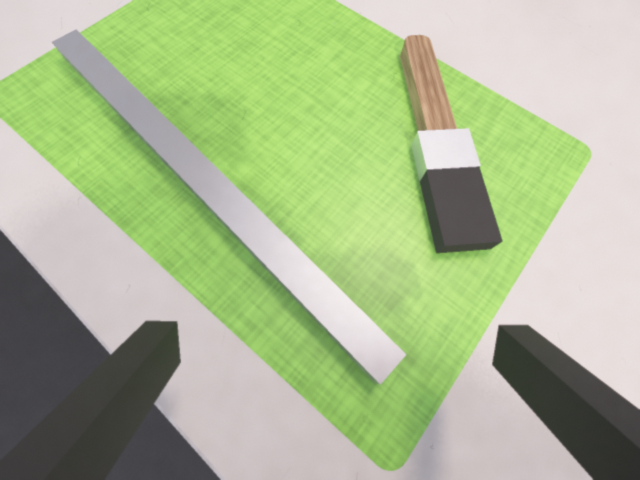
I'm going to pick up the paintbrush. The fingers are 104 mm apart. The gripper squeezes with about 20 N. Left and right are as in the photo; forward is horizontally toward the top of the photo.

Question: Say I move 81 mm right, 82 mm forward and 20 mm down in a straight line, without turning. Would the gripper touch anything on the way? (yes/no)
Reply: no
